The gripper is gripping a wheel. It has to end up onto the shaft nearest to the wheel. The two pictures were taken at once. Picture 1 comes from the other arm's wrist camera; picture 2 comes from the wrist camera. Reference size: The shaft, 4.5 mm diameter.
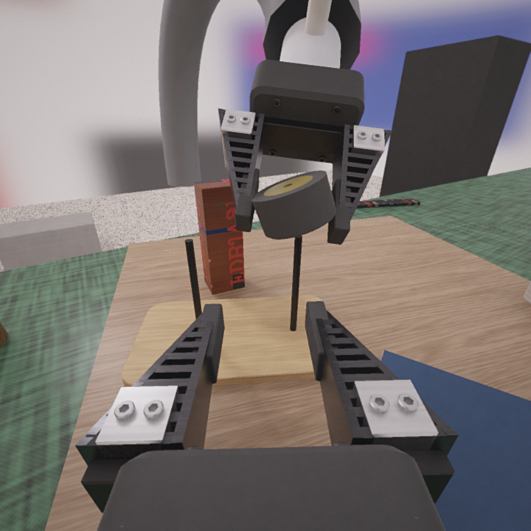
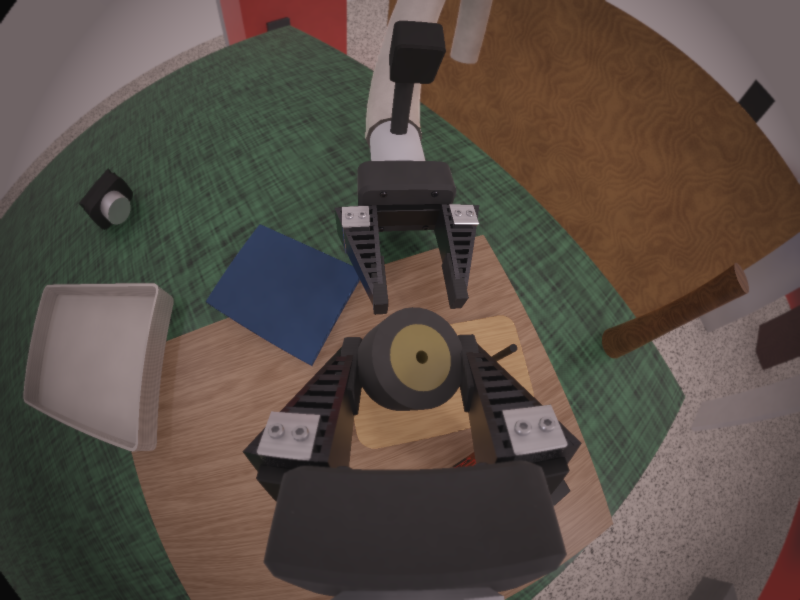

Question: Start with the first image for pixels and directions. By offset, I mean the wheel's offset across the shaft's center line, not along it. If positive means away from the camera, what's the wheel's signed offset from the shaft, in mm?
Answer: -1.5 mm
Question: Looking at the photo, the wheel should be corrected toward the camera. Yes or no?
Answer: No
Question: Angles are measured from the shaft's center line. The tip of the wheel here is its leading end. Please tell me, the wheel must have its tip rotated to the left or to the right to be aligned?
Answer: To the left.
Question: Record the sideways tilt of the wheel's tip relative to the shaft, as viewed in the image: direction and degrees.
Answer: Right, 20°
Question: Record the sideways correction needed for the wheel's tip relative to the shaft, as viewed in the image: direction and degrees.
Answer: Left, 20°
